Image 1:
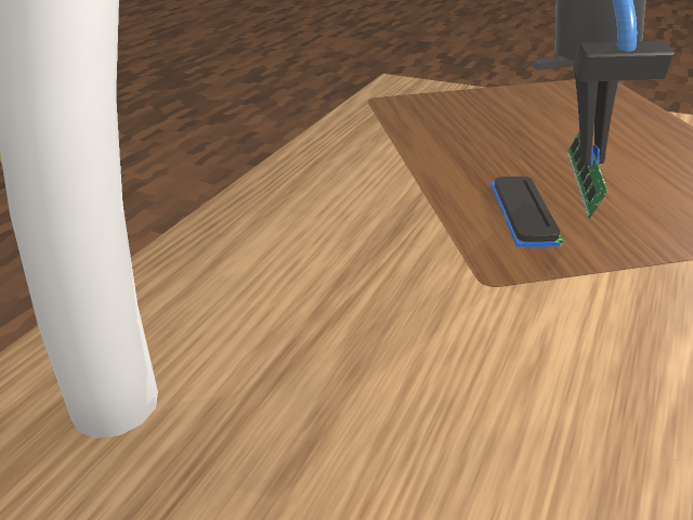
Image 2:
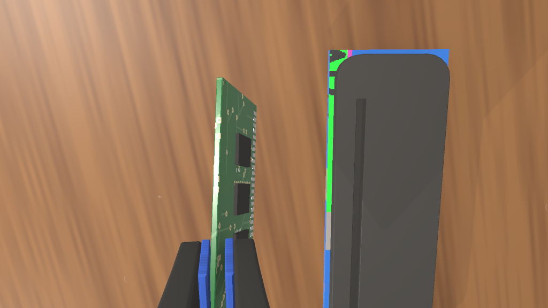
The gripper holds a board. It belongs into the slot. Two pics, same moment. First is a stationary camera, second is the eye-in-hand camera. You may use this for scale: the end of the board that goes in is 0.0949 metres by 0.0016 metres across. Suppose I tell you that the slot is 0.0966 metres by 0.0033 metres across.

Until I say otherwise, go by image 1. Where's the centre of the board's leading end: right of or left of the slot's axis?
Right
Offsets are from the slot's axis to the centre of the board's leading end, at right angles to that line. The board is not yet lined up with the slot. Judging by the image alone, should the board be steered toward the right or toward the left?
Toward the left
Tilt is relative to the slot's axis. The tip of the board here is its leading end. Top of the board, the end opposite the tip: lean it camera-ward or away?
Away
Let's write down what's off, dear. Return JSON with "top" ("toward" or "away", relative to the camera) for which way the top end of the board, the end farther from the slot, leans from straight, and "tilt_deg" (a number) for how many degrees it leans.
{"top": "toward", "tilt_deg": 11}
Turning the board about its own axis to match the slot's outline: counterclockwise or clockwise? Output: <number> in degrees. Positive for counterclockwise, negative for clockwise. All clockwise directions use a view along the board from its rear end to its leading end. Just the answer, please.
0
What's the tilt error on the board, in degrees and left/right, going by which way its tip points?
16° left
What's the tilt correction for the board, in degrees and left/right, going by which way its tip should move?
16° right
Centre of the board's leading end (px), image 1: (577, 184)
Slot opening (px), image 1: (535, 201)
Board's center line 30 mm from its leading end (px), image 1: (591, 161)
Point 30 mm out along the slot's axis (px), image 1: (539, 174)
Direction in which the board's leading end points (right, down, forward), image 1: [-0.17, 0.63, 0.76]
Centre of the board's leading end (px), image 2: (250, 247)
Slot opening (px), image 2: (357, 228)
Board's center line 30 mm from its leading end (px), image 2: (221, 263)
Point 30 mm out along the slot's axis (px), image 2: (376, 264)
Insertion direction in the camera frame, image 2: [0.00, -0.19, 0.98]
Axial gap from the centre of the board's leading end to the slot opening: 18.6 mm
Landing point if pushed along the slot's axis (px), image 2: (253, 226)
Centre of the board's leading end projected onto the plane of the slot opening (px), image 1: (574, 200)
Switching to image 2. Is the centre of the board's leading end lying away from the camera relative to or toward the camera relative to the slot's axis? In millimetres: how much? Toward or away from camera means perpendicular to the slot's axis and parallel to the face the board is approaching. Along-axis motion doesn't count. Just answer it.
Toward, 8.4 mm
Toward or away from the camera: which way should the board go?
Away from the camera
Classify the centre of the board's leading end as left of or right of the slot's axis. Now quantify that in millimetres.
Left, 38.1 mm
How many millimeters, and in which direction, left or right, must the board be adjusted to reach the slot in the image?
38.1 mm, right
